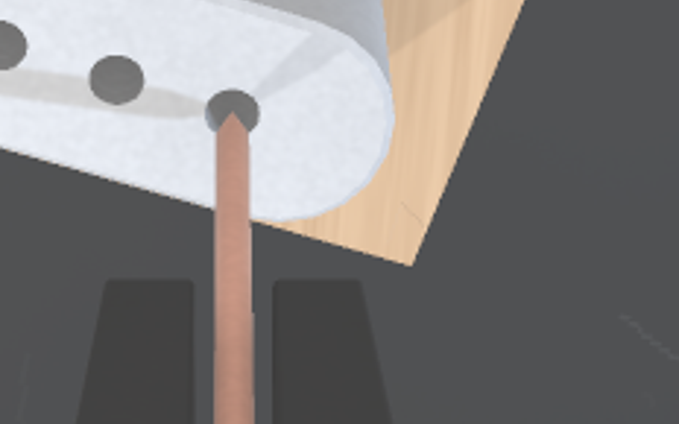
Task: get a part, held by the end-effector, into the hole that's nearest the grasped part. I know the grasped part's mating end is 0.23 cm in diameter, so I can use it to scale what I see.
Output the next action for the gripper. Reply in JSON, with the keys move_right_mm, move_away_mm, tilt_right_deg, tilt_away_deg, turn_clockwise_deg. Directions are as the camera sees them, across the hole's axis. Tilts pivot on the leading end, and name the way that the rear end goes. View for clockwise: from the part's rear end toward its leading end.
{"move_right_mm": 0.0, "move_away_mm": 0.0, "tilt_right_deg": 0, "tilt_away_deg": 0, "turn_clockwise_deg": 0}
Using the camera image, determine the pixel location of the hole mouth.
(232, 114)
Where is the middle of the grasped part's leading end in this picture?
(232, 114)
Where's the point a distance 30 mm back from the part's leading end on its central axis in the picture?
(233, 353)
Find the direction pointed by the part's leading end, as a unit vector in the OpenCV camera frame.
[0.00, -0.53, 0.85]
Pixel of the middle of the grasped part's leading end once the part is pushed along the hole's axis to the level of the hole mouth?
(232, 113)
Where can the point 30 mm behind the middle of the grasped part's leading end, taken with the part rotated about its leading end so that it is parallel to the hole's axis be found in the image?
(232, 353)
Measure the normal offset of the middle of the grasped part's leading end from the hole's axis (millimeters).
0 mm
